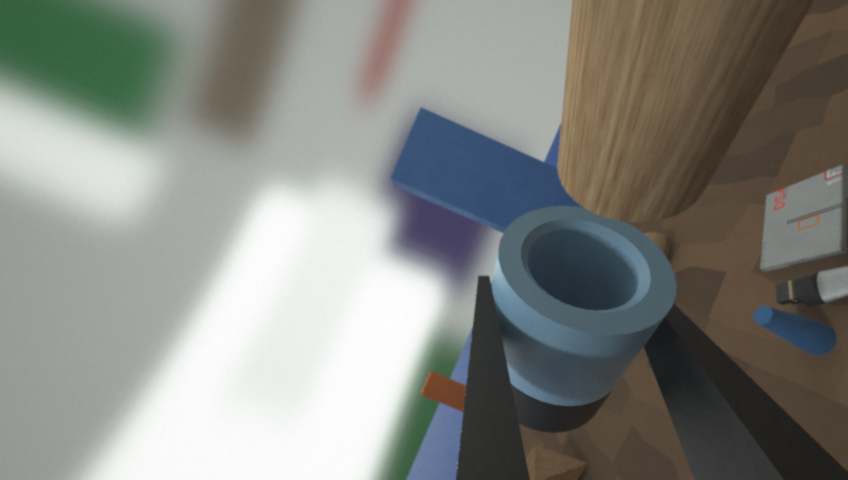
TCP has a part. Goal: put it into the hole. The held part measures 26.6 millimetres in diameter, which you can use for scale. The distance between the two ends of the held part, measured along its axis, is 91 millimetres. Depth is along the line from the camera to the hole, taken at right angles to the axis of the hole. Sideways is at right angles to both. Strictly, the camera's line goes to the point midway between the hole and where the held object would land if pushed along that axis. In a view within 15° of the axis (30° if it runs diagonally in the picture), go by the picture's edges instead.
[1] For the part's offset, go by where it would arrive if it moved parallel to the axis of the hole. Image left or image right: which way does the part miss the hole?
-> Image right

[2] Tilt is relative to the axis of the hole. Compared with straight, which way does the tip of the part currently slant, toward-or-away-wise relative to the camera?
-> Away from the camera

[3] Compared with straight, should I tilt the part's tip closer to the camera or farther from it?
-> Closer to the camera.

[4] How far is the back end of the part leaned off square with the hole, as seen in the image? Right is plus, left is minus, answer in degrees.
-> -3.8°

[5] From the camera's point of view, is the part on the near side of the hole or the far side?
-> The near side.

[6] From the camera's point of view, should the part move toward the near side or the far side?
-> Toward the far side.

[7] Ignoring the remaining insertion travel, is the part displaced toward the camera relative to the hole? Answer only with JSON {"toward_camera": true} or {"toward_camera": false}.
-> {"toward_camera": true}
